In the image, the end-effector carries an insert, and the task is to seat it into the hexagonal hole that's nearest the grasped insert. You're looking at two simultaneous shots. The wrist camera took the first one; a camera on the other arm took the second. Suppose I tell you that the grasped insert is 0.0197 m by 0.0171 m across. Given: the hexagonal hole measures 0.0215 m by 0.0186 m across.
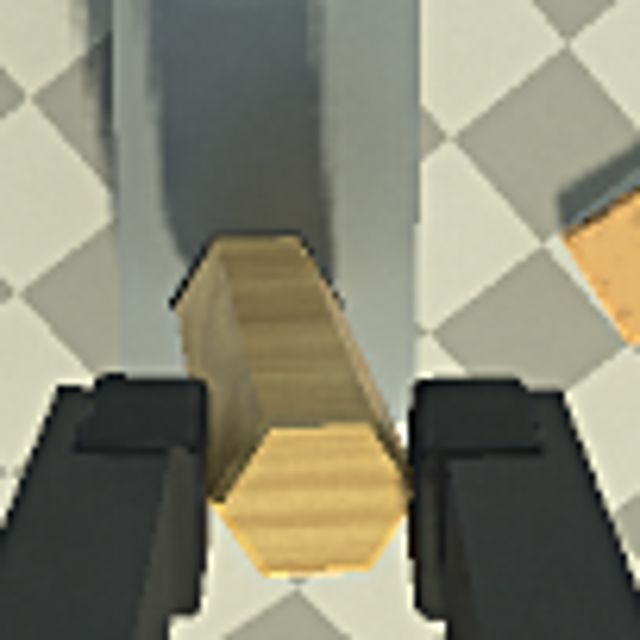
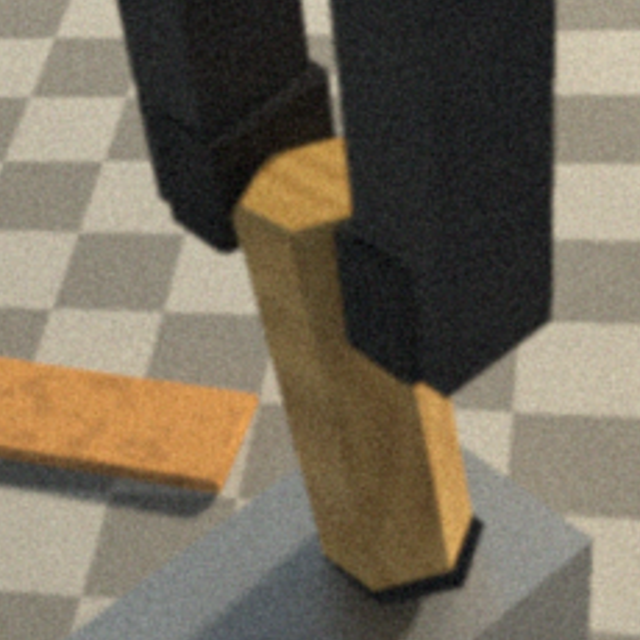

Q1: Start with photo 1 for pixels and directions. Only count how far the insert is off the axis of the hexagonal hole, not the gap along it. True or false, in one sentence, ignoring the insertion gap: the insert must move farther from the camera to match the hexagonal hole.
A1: True, it must move farther from the camera.
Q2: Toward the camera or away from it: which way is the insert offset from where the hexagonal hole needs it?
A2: Toward
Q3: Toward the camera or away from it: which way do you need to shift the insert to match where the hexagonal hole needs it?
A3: Away
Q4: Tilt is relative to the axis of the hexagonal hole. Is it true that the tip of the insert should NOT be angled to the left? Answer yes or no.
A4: yes
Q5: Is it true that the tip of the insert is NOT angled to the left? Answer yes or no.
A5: no
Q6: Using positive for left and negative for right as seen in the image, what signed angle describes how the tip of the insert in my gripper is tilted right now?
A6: 7.7°
